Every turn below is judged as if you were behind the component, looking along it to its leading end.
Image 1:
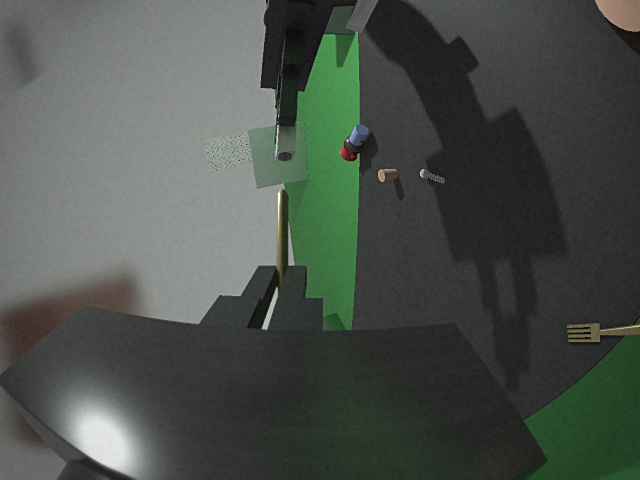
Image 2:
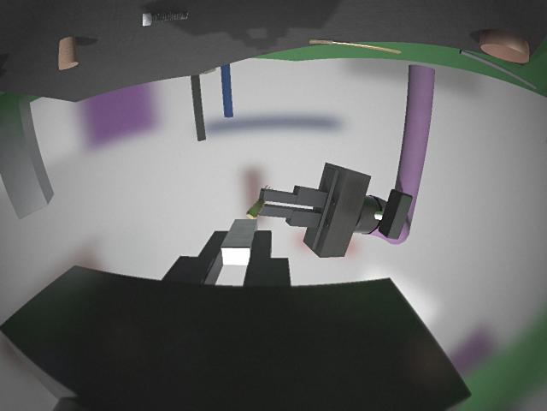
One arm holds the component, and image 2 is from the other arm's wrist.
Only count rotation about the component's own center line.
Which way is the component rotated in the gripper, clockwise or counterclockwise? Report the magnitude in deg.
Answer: counterclockwise, 18.7°
